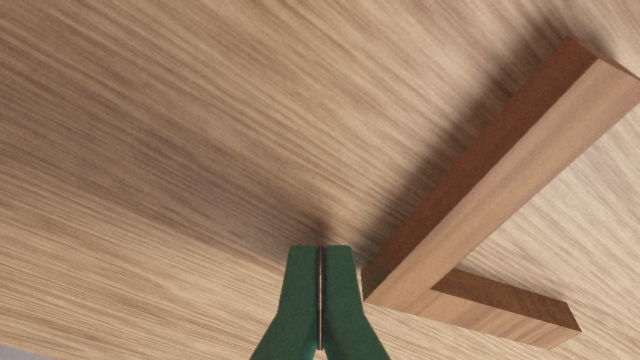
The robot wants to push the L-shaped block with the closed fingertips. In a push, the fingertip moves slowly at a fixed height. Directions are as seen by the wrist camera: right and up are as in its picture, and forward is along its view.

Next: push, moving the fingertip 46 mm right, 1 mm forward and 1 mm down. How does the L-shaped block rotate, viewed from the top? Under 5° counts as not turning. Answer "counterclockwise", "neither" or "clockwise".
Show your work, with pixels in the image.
The push goes from [320, 268] to [466, 271].
In the image, it goes mostly right.
The center of mass is at [477, 255].
The push's line passes below the center of mass.
Pushing right, below the center of mass, turns it counterclockwise.
Answer: counterclockwise
